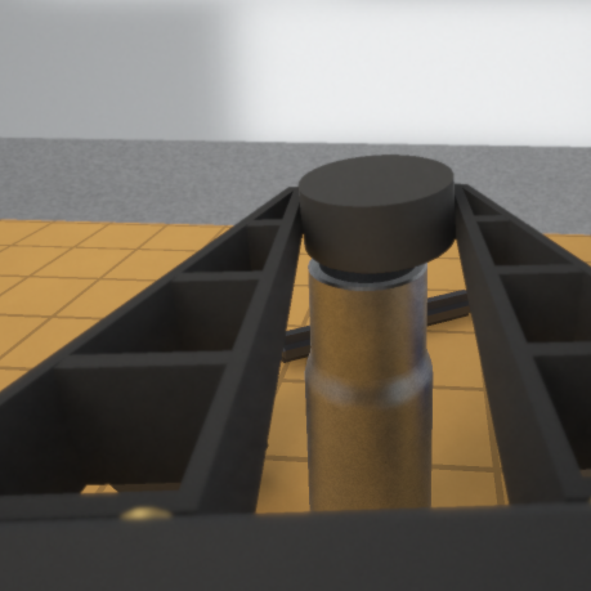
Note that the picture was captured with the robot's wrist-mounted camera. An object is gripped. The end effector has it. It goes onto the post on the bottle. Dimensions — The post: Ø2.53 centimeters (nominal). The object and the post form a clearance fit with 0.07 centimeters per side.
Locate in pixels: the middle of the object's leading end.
(380, 237)
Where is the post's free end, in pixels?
(367, 260)
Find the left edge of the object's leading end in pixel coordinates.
(305, 242)
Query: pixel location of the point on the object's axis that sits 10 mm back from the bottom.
(377, 191)
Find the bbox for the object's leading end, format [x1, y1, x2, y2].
[304, 208, 455, 274]
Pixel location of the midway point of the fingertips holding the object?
(378, 197)
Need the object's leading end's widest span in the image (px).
151 px
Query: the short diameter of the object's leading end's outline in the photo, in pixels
64 px
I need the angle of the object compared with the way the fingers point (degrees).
97°
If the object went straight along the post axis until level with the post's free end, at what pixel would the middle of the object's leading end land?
(380, 265)
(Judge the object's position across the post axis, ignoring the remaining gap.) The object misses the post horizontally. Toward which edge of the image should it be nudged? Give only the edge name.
left
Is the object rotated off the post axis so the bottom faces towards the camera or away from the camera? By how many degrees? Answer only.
away, 3°
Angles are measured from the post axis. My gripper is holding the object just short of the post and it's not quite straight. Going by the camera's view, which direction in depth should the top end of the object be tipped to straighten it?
Away from the camera
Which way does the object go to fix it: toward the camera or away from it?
Away from the camera, 2 mm.
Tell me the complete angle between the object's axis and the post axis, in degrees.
4°
